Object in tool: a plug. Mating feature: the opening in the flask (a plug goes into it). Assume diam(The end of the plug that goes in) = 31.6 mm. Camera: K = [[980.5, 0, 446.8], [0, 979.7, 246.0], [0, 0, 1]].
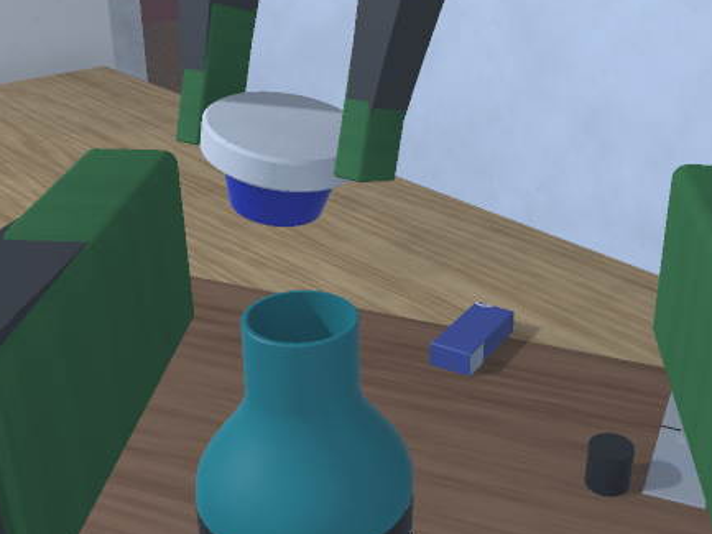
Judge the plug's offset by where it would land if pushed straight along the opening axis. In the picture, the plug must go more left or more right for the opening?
More right
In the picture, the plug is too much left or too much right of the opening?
Too much left
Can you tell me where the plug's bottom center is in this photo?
[276, 203]
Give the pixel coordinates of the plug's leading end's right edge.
[322, 207]
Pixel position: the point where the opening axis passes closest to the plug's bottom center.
[296, 199]
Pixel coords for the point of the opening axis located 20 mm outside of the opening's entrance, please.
[298, 256]
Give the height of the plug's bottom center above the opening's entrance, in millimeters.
37.8 mm
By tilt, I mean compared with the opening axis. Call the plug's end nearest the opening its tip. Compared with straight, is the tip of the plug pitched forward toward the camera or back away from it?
The tip is pitched back away from the camera.
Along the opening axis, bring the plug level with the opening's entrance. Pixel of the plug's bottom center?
[281, 320]
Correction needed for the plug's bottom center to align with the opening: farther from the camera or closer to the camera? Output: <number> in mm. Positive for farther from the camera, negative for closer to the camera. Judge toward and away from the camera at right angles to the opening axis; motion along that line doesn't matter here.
2.1
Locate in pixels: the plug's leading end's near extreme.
[276, 226]
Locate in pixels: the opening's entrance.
[300, 316]
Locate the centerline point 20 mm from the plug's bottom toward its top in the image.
[284, 139]
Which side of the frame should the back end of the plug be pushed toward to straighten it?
Left
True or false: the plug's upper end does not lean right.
false
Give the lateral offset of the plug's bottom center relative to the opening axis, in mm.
6.0 mm
